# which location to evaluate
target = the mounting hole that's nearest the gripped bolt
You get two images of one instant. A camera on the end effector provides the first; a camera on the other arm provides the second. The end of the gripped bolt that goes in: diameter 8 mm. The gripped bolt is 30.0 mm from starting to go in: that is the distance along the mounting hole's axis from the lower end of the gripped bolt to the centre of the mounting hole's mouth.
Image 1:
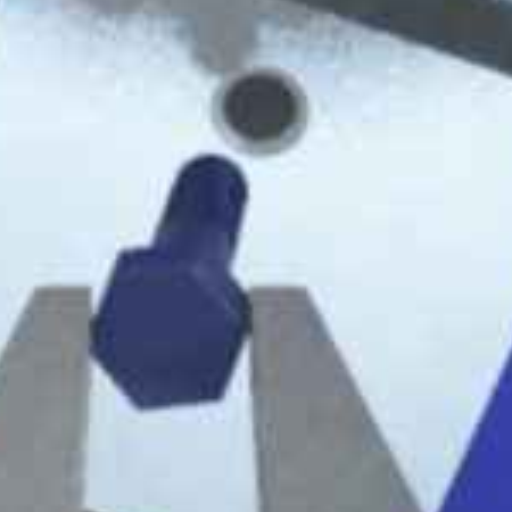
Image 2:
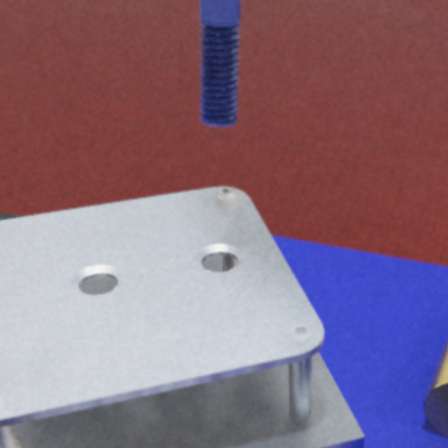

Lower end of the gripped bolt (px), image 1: (211, 188)
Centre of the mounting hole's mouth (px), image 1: (259, 112)
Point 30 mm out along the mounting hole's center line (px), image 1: (251, 234)
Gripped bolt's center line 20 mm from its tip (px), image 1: (190, 259)
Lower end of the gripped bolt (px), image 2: (218, 121)
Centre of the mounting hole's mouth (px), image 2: (219, 257)
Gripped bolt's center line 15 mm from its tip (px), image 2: (219, 44)
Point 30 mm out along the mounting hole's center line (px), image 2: (209, 134)
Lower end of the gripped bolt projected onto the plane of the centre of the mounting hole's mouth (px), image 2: (227, 243)
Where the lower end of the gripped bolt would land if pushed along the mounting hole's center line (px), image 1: (224, 71)
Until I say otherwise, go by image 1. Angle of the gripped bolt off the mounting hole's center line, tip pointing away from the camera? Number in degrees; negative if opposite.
7
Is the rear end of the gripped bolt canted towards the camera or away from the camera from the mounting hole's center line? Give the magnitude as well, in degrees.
7 degrees towards
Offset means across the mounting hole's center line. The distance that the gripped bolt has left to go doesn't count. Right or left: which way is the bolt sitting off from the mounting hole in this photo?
left
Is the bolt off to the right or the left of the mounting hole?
It's off to the left.
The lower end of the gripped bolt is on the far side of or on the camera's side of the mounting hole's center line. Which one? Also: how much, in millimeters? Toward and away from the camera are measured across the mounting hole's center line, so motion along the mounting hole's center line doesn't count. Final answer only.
4.7 mm to the camera's side
